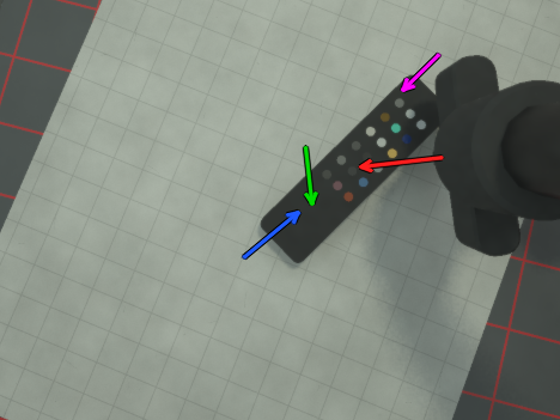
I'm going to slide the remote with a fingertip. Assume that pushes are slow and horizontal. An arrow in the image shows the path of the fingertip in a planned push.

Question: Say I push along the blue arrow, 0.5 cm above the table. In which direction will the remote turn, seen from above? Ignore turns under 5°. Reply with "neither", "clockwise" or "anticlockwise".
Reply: neither
